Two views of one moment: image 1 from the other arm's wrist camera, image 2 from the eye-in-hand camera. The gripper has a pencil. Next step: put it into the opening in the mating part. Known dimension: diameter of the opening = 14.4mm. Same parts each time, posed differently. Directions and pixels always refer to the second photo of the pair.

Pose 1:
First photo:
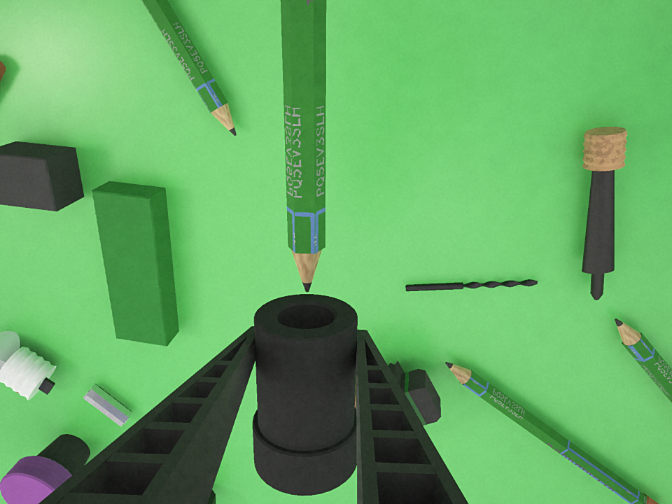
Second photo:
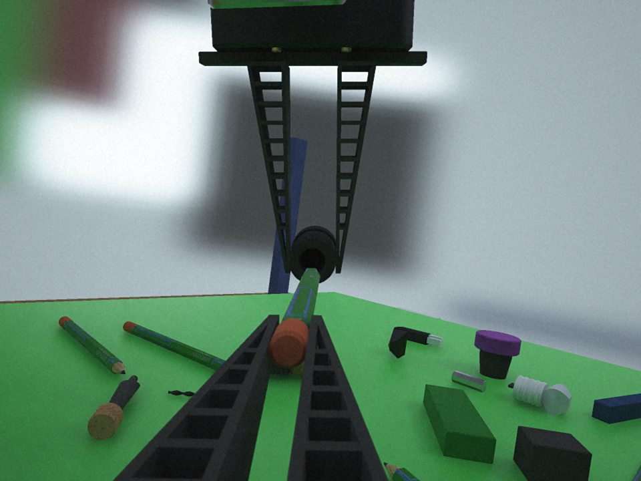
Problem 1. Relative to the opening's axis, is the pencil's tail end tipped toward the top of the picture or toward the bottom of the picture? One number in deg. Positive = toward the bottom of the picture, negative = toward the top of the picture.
-6
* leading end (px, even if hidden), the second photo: [312, 272]
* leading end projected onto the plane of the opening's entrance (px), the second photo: [312, 271]
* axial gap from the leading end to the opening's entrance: 4 mm

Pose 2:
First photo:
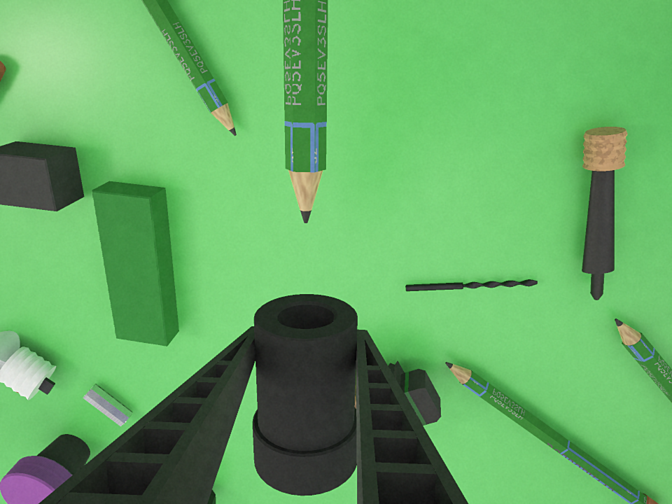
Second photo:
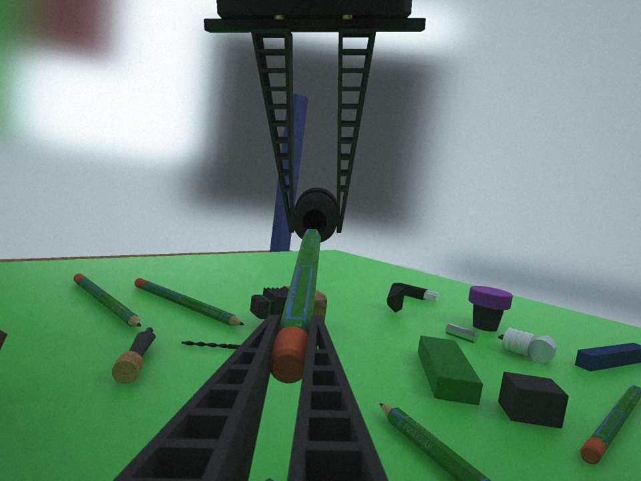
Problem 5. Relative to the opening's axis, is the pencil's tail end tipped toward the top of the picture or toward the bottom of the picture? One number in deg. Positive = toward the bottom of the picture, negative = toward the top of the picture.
0
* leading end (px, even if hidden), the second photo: [312, 231]
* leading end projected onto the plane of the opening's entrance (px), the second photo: [314, 222]
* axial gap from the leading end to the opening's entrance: 24 mm
